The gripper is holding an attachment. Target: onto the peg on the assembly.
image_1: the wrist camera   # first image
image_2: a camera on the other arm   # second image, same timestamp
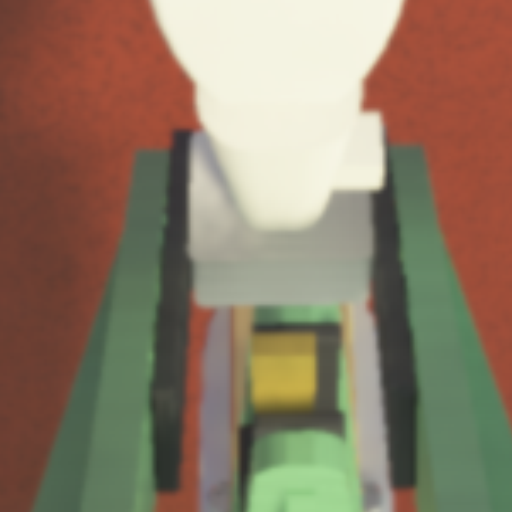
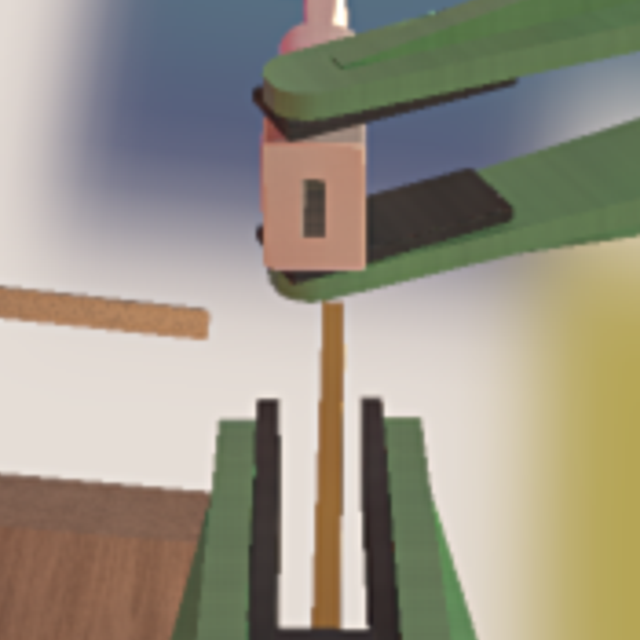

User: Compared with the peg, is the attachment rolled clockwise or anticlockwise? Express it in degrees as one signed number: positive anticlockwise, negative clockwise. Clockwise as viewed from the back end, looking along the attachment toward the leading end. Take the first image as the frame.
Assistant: 0
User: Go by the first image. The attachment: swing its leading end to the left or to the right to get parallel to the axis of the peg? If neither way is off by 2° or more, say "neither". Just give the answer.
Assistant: neither
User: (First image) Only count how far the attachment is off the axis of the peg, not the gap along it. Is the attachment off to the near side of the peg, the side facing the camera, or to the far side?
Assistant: far
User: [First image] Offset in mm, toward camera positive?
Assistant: -2 mm
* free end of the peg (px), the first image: (282, 344)
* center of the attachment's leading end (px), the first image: (281, 241)
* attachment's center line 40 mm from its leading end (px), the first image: (277, 25)
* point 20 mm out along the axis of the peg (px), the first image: (281, 270)
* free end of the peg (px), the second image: (333, 330)
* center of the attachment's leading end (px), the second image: (314, 209)
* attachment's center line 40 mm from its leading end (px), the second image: (322, 35)
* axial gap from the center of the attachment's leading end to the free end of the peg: 20 mm
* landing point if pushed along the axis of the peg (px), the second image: (308, 330)
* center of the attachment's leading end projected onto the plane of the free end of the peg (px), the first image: (282, 319)
